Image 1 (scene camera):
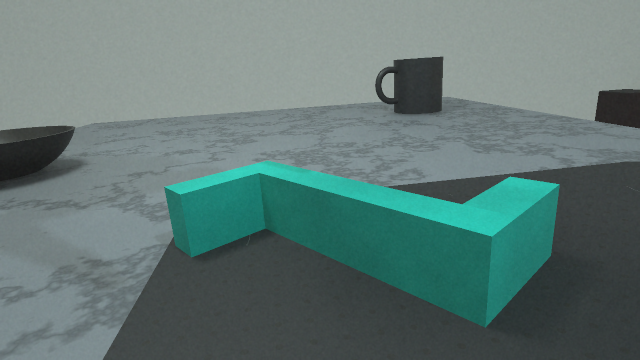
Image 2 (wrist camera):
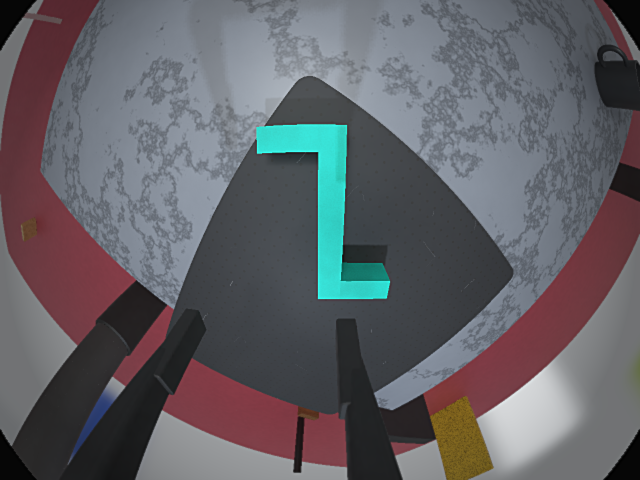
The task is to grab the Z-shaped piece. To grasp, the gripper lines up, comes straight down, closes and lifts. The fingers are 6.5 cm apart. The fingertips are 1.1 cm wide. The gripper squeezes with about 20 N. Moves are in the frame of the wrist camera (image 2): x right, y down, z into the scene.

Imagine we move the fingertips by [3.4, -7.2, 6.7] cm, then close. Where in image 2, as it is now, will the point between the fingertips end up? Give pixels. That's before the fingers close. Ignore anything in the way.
[332, 196]

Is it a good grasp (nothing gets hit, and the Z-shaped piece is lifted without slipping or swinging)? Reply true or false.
true

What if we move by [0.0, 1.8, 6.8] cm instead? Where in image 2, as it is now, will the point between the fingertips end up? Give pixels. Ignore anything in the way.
[286, 316]

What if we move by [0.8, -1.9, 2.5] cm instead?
[287, 279]

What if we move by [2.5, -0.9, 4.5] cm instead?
[318, 289]
